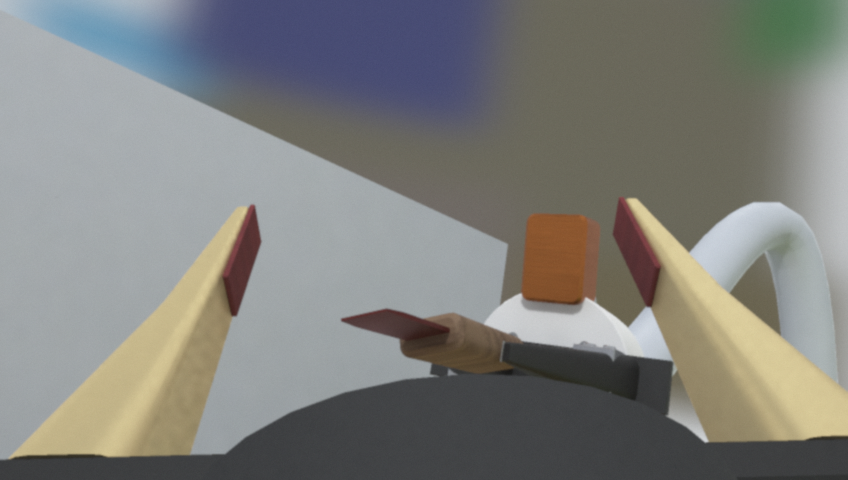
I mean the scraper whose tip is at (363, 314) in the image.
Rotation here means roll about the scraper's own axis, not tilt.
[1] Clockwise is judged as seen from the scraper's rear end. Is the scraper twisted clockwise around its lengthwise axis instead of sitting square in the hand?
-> yes
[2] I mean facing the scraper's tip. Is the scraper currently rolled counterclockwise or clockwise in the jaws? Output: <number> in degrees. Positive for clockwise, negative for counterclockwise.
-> -16.8
